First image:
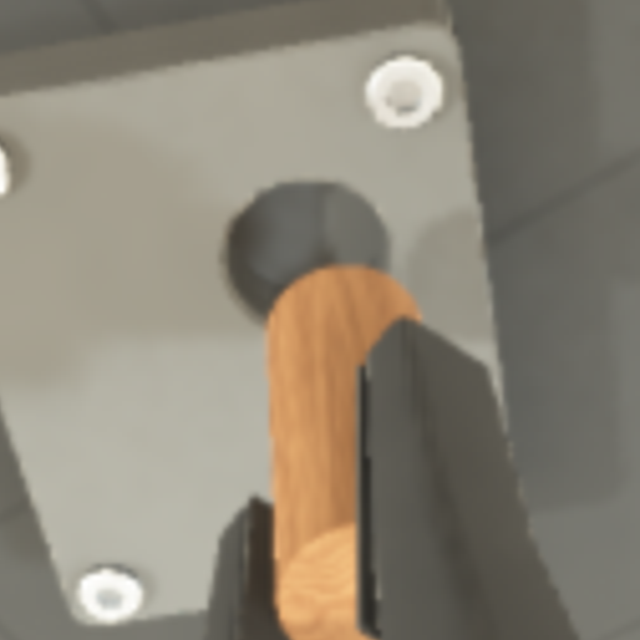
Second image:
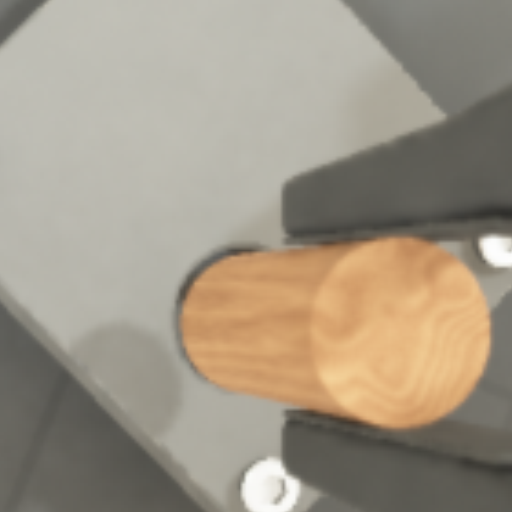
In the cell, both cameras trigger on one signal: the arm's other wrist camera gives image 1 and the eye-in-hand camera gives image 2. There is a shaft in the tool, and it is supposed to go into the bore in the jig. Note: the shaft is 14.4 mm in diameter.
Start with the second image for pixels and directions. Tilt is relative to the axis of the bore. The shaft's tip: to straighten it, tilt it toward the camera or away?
Toward, by 2.2°.

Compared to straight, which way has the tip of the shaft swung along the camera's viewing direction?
Away from the camera

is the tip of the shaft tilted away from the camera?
yes

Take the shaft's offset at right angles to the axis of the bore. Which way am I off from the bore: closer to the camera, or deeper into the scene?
Closer to the camera.
